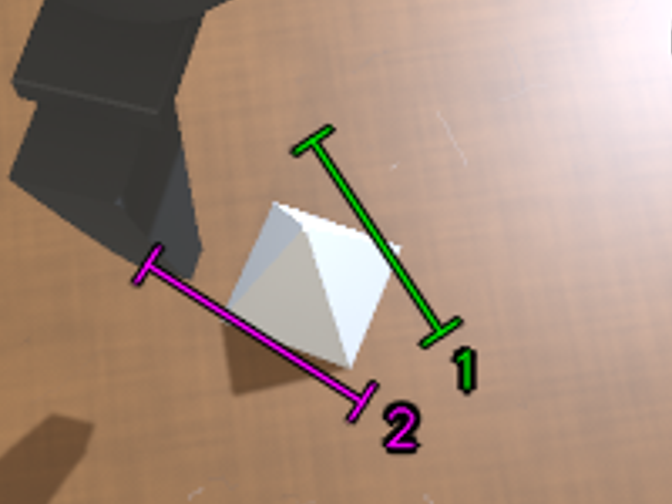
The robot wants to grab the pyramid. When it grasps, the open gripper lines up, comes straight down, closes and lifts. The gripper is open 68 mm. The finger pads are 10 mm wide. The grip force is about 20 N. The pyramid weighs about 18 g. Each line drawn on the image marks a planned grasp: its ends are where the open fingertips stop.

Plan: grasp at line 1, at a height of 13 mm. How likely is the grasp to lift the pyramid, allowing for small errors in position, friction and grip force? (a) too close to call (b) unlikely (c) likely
b
